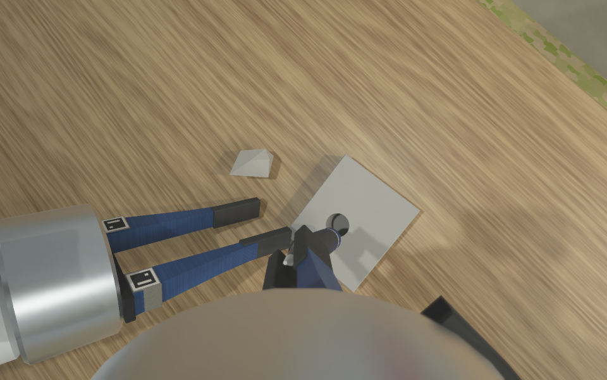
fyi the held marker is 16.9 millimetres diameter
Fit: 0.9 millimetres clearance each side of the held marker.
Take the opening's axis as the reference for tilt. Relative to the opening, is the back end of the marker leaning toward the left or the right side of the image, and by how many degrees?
Toward the right side, 3 degrees
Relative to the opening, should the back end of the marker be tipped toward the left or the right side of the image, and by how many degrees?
Toward the left side, 3 degrees
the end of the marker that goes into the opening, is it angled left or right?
left
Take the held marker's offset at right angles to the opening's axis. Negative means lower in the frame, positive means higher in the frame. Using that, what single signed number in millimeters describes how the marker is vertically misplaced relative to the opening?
-8.9 mm
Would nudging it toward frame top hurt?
No
